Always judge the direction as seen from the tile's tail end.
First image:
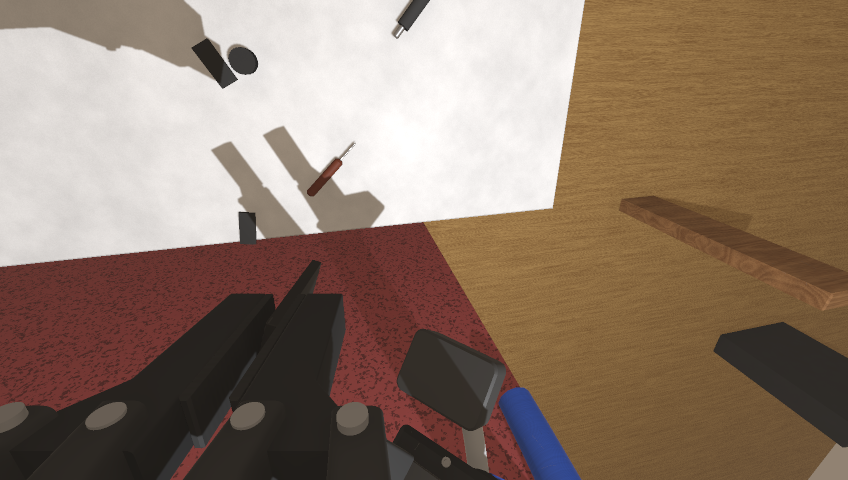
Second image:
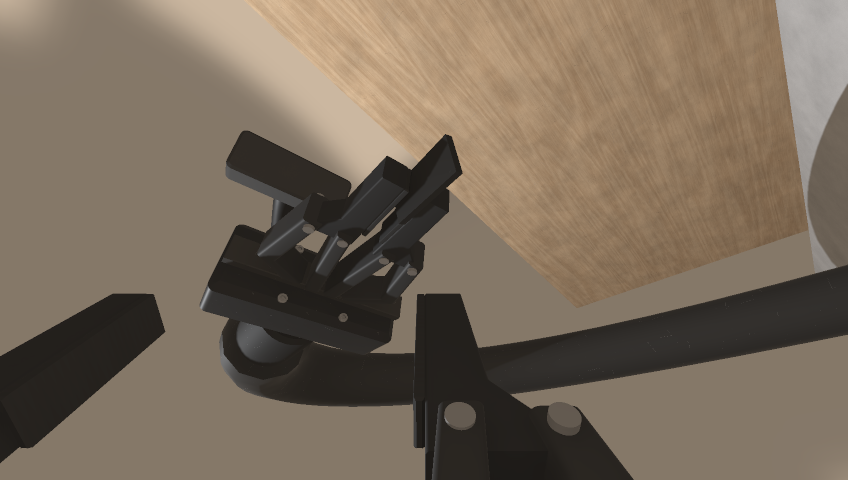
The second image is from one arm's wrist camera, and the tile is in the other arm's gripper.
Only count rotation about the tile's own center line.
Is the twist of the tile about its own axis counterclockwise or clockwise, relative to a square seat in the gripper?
Clockwise
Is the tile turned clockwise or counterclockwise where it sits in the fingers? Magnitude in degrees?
Clockwise, 19.6°
